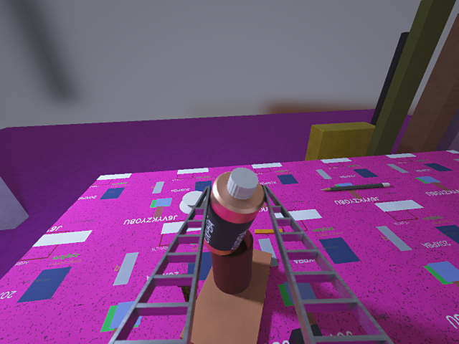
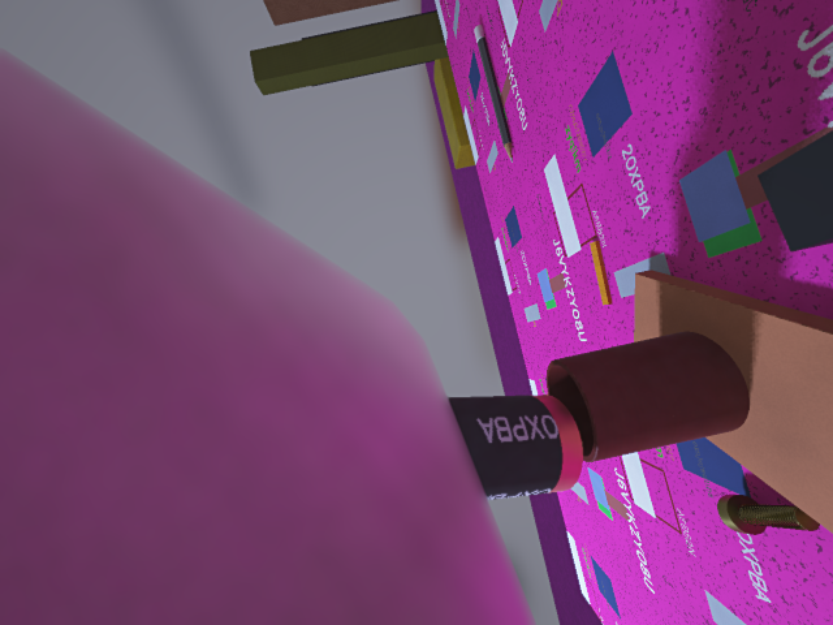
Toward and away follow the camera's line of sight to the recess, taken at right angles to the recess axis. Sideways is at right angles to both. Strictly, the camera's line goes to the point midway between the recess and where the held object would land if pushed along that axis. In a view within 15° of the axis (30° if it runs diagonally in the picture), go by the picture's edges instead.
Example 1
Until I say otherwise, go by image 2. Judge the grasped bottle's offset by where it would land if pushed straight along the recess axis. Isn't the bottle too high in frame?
No
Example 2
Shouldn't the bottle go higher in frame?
Yes
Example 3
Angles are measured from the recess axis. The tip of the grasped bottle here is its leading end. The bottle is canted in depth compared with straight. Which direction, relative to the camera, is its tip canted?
Away from the camera
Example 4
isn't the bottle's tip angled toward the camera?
no
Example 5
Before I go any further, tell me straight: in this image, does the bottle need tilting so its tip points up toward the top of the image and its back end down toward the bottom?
Yes
